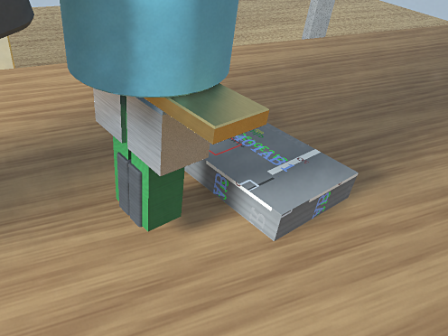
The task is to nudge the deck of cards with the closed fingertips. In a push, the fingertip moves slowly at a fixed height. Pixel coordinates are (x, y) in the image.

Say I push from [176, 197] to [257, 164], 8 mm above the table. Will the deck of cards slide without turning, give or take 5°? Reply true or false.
true
